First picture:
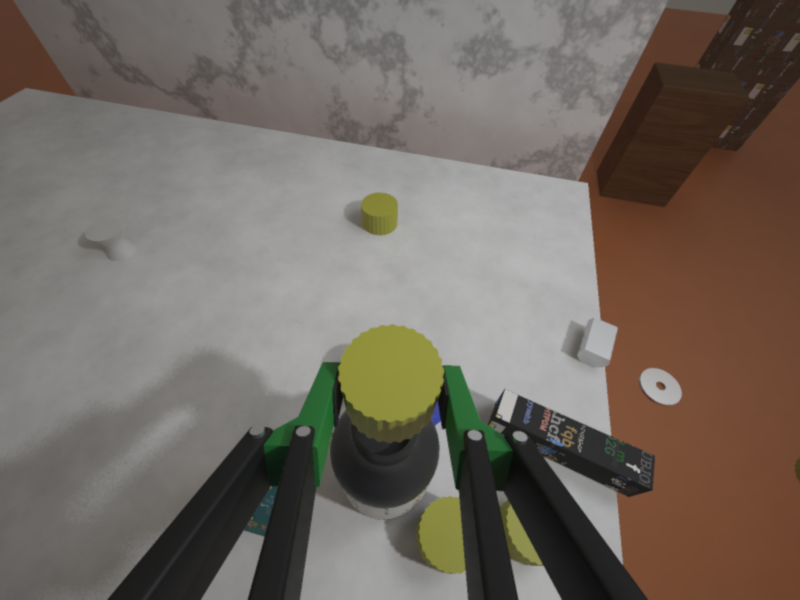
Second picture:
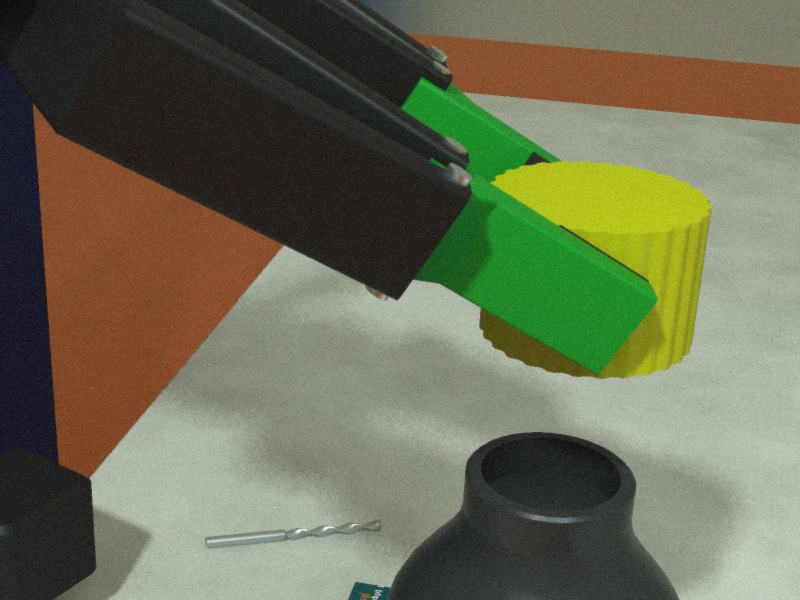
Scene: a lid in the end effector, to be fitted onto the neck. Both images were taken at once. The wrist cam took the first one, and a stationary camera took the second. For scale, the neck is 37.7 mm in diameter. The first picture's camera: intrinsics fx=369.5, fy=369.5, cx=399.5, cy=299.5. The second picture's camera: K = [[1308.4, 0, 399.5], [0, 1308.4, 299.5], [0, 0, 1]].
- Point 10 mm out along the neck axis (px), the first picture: (385, 420)
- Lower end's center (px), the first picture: (390, 395)
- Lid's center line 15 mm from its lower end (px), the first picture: (390, 383)
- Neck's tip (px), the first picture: (385, 426)
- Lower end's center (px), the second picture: (584, 330)
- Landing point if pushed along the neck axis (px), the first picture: (389, 419)
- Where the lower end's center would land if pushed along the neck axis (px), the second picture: (568, 478)
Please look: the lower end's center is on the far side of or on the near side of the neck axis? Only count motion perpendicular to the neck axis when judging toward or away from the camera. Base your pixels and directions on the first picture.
Far side
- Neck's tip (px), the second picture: (550, 472)
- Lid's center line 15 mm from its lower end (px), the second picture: (591, 263)
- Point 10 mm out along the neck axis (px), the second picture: (554, 432)
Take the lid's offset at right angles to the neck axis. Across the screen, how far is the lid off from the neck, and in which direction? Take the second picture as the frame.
4 mm to the right
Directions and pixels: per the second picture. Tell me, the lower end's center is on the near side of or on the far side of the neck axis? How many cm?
0.2 cm to the near side
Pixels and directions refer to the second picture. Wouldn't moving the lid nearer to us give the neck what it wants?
No
